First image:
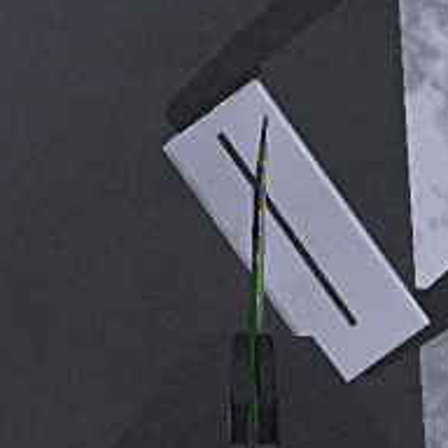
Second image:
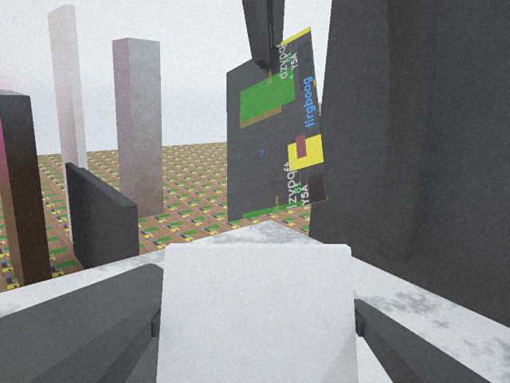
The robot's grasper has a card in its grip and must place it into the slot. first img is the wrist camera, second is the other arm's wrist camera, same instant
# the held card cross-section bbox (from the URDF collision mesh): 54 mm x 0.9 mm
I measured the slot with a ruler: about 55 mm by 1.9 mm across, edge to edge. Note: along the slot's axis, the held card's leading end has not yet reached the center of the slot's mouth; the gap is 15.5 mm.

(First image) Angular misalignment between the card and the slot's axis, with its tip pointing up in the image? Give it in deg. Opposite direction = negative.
4
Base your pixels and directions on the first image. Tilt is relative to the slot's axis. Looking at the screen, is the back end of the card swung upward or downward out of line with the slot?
downward
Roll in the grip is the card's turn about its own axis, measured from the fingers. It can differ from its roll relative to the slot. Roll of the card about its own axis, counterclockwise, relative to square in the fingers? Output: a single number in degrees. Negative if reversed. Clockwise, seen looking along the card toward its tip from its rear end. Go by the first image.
-1
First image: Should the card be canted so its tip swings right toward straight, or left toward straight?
Left
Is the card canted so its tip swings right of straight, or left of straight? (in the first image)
Right
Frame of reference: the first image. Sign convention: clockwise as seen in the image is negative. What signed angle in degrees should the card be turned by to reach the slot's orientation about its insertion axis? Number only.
37
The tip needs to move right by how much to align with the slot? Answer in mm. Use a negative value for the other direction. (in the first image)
6
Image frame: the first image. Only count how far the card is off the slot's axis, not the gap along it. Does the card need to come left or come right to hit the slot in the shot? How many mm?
Right, 6 mm
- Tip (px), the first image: (262, 236)
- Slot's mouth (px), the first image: (286, 229)
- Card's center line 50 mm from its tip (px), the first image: (257, 304)
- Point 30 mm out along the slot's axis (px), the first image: (292, 250)
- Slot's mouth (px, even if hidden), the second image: (264, 246)
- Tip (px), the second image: (272, 212)
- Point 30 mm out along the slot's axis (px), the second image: (263, 177)
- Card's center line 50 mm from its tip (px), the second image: (267, 112)
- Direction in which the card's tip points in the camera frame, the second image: [0.03, 0.95, -0.31]
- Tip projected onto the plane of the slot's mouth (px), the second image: (273, 247)
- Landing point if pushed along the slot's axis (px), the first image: (261, 226)
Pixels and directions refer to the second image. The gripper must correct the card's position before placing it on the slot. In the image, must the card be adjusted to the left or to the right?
To the left
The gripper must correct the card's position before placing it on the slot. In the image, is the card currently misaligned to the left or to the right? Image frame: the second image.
To the right
